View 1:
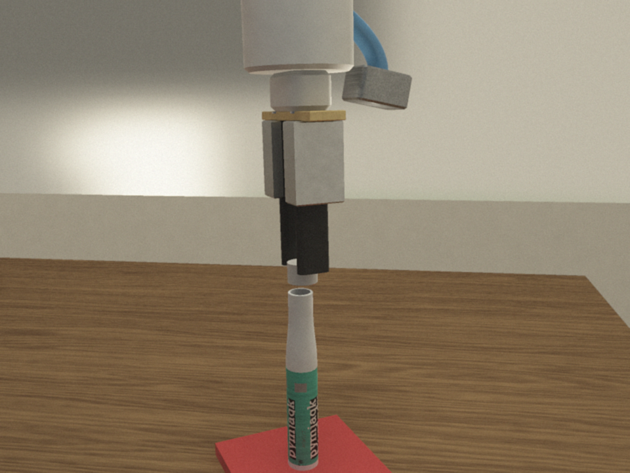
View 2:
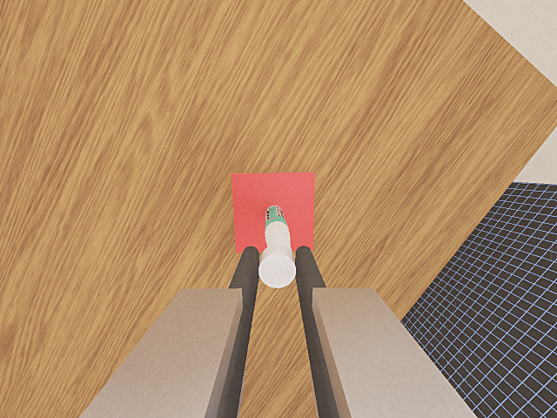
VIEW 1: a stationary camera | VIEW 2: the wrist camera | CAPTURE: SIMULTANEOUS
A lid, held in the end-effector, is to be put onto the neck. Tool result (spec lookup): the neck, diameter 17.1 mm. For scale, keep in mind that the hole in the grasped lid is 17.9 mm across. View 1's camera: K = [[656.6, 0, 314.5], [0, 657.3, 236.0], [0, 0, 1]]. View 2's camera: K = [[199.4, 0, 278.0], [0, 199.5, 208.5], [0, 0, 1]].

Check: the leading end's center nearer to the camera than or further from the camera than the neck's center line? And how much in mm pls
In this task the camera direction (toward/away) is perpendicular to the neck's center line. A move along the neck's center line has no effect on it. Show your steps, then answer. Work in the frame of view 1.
View 1: leading end at (302, 281), neck at (300, 291)
View 2: leading end at (277, 259), neck at (281, 259)
Let g be the gap along the axis, d the offset away from view 1's camera, and s the offset to the right in view 1
s ≈ 1.8 mm
In view 1 it looks 6.8 mm out along the axis: 0.95 g + 0.32 d = 6.8
In view 2 it looks -2.3 mm across the axis (right is positive): -0.87 d + 0.49 s = -2.3
Solving: g = 5.9 mm, d = 3.7 mm
Answer: 3.7 mm further

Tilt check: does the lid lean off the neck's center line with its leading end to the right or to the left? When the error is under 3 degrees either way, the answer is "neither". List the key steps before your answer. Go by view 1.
Leading end at (302, 281)
10 mm back along its center line: (302, 267)
If it were straight, that would be at (302, 268)
The difference has a component of 0.2 px to the left
At about 1.45 px/mm, that's 0.2 / 1.45 = 0.1 mm
Its tail end leans asin(0.1 / 10) = 1° that way, so its leading end points to the right
Answer: neither

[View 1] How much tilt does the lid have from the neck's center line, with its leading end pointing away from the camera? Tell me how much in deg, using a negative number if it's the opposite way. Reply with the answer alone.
-3

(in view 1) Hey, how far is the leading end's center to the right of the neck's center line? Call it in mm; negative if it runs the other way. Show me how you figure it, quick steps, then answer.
Leading end at (302, 281), neck at (300, 291)
Gap along the axis ≈ 6.0 mm
Pushed straight on, it lands at (302, 290)
Its miss has a component of 2.5 px to the right
Scale that way ≈ 1.44 px/mm
Offset = 2.5 / 1.44 = 1.7 mm
Answer: 1.7
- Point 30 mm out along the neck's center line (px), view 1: (299, 249)
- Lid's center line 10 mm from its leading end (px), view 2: (277, 267)
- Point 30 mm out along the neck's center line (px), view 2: (284, 286)
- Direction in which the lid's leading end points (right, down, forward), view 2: [-0.01, -0.20, 0.98]
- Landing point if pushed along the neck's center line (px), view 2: (276, 255)
